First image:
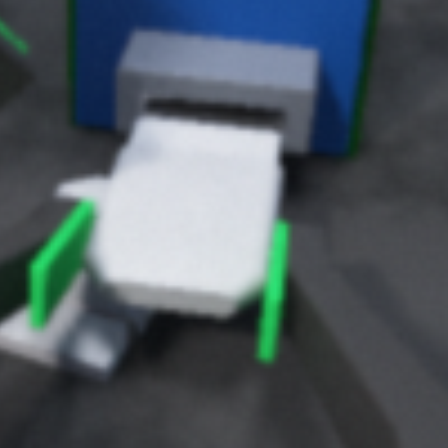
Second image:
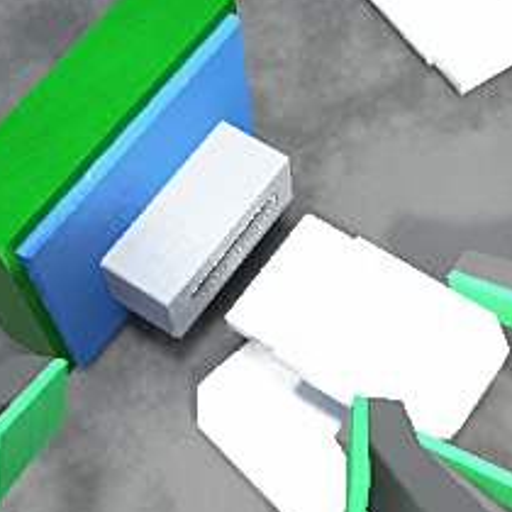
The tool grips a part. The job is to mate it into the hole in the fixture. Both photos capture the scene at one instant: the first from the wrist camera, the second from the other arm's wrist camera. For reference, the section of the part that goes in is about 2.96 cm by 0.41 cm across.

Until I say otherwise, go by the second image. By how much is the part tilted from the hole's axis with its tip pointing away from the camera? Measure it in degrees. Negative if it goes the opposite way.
0

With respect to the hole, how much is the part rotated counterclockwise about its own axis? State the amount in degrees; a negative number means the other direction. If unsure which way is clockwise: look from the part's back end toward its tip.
0
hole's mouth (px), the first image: x=213, y=111
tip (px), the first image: x=208, y=133
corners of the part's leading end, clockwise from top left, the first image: x=138, y=116, x=280, y=133, x=278, y=149, x=138, y=133
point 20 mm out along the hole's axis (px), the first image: x=200, y=164
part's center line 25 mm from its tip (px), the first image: x=191, y=205
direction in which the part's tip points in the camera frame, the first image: [0.08, -0.54, 0.84]
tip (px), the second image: x=267, y=268
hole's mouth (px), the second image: x=234, y=248
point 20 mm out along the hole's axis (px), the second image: x=312, y=295
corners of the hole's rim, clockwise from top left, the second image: x=275, y=191, x=276, y=203, x=192, y=306, x=190, y=296
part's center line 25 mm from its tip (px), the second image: x=368, y=328
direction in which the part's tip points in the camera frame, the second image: [-0.82, -0.49, 0.29]
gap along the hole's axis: 8.6 mm
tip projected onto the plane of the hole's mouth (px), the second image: x=234, y=248
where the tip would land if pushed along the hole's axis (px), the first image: x=213, y=111
